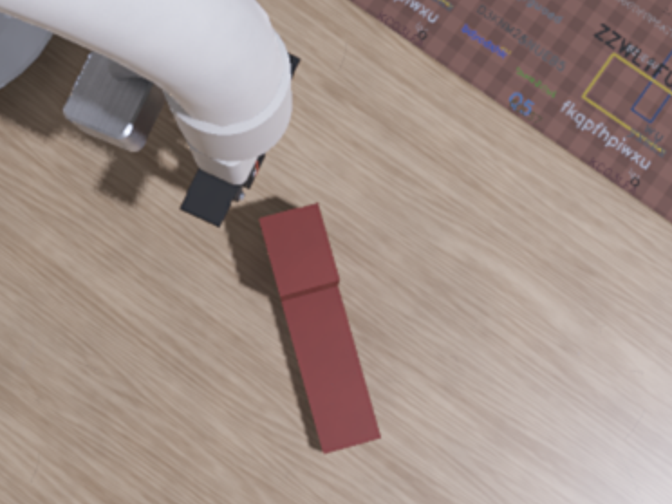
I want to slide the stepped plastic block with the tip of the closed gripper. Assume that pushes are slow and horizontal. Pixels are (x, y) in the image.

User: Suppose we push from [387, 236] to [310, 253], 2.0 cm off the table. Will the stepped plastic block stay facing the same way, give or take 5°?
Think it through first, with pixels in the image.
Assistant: In the image, it goes mostly left.
The center of mass is at [312, 301].
The push's line passes above the center of mass.
Pushing left, above the center of mass, turns it counterclockwise.
Answer: No
